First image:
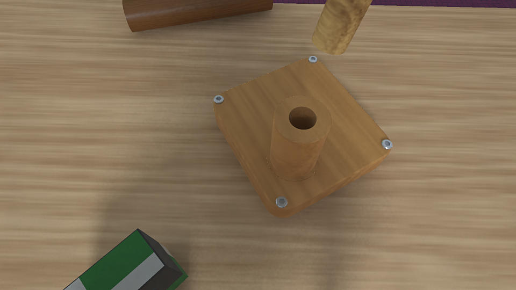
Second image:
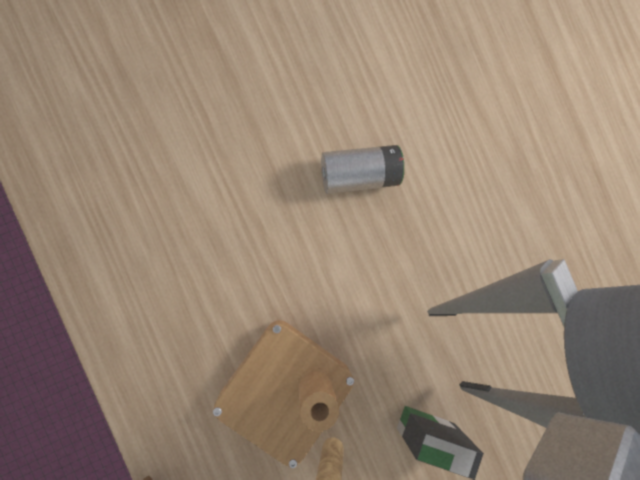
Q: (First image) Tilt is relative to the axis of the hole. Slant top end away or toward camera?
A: toward
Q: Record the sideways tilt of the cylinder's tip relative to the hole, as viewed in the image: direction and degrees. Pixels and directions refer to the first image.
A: Left, 9°
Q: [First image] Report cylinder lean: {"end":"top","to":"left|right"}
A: {"end":"top","to":"right"}
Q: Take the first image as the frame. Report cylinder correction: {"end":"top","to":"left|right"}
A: {"end":"top","to":"left"}
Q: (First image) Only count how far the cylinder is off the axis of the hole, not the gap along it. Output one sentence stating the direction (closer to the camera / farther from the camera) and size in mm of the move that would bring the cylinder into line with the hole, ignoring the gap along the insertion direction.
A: Move it 3.0 mm farther from the camera.
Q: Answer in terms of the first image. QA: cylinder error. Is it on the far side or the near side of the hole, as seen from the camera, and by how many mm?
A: Near side, 3.0 mm
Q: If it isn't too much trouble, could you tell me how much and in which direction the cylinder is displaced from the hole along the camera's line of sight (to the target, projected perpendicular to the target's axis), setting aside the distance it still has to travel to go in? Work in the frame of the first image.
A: 3.0 mm toward the camera
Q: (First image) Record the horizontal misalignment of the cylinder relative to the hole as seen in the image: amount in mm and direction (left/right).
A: 2.3 mm right
